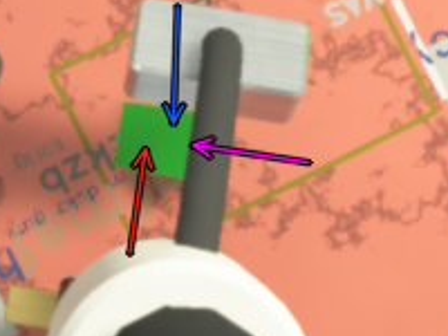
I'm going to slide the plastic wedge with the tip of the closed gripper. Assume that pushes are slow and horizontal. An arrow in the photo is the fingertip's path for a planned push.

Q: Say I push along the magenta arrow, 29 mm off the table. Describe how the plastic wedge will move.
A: It slides along with almost no turn.
